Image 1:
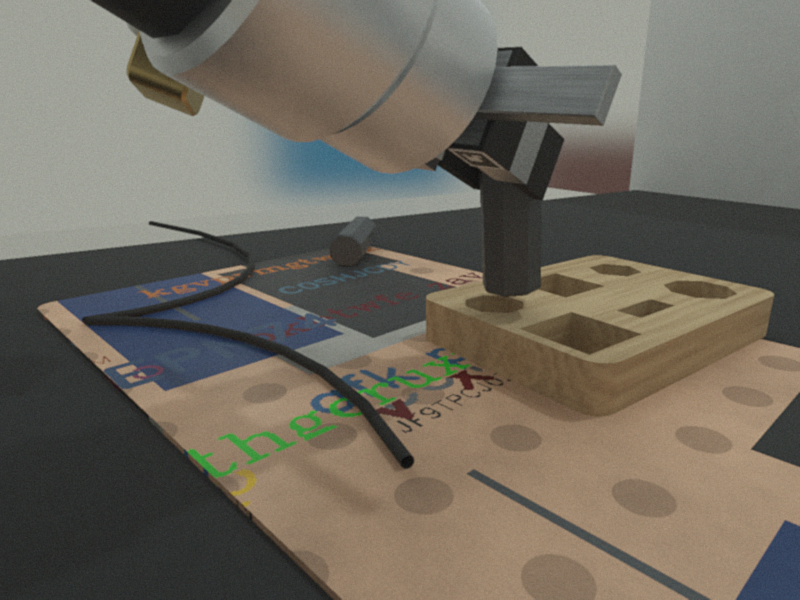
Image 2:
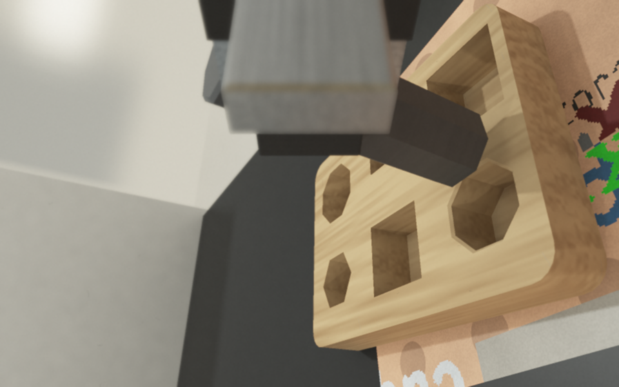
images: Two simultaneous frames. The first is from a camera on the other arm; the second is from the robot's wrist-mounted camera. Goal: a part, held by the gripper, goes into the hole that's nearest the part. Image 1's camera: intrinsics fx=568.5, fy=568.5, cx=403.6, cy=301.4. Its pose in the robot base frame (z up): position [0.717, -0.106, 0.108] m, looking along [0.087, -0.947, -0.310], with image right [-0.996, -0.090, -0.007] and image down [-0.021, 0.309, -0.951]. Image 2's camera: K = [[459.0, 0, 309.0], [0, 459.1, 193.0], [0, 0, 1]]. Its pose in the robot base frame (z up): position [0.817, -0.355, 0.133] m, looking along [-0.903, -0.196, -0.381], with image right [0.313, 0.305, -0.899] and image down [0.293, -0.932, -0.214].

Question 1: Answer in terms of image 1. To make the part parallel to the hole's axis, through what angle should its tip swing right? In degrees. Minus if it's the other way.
-4
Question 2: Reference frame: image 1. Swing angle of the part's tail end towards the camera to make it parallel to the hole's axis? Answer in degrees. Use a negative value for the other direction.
-4
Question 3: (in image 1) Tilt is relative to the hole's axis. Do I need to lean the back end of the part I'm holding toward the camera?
No.
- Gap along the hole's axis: 12 mm
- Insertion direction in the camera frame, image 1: [0.01, 0.95, 0.31]
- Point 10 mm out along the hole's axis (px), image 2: [456, 198]
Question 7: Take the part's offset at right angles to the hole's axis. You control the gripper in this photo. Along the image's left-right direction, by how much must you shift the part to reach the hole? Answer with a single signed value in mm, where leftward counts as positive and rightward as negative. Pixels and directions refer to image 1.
+7 mm
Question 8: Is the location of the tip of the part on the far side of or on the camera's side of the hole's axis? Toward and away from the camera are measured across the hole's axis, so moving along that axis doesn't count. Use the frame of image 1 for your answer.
Camera's side
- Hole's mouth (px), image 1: [494, 302]
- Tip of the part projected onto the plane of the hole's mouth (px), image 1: [510, 312]
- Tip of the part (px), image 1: [511, 287]
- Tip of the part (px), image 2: [457, 149]
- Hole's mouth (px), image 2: [480, 204]
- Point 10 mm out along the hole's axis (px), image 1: [495, 282]
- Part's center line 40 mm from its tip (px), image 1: [510, 200]
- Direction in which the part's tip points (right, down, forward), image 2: [0.86, 0.24, 0.45]
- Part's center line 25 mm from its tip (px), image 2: [399, 126]
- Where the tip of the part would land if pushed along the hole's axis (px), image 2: [484, 158]
